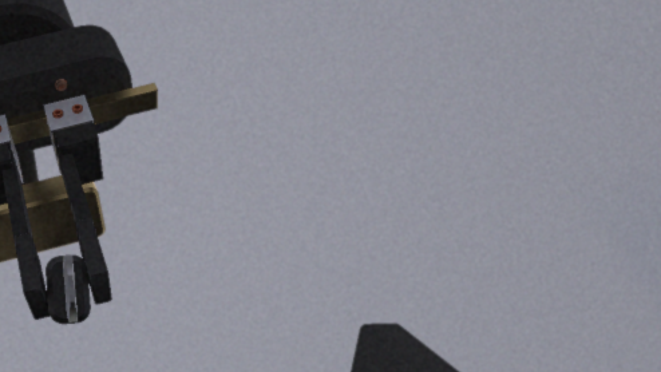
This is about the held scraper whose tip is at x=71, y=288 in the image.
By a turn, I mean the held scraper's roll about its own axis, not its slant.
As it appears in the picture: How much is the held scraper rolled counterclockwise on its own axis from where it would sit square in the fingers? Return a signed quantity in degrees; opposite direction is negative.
-9
